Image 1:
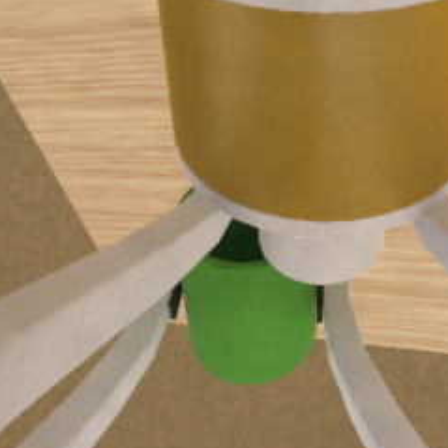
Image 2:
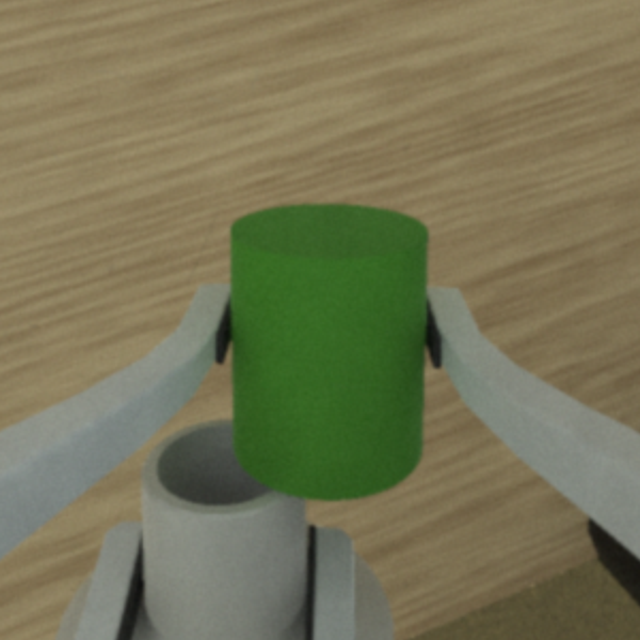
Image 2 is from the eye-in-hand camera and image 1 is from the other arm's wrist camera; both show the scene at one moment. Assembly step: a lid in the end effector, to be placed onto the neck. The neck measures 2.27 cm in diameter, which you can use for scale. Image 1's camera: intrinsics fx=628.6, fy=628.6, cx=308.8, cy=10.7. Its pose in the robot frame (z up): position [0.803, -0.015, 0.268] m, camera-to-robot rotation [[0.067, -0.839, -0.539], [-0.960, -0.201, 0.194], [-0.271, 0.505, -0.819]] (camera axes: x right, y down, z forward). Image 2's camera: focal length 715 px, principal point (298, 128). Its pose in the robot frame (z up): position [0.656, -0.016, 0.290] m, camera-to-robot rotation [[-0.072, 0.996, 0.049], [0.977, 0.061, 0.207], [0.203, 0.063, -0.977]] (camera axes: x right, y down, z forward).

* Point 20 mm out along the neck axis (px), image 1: (320, 307)
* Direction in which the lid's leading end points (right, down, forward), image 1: [0.00, -0.89, -0.46]
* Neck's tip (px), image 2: (224, 461)
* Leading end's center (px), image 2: (327, 440)
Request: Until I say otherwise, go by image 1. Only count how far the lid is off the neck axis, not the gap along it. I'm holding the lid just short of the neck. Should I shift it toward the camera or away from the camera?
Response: I should shift it toward the camera.
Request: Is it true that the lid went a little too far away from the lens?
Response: Yes
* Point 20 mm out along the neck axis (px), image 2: (222, 324)
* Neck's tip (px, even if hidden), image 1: (321, 233)
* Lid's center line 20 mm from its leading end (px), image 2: (328, 309)
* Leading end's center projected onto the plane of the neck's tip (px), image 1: (246, 210)
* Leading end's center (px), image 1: (246, 211)
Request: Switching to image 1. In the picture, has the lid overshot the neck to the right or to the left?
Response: It has overshot to the left.
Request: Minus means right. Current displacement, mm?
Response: 14 mm
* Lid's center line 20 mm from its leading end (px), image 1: (251, 283)
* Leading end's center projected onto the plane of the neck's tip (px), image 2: (327, 441)
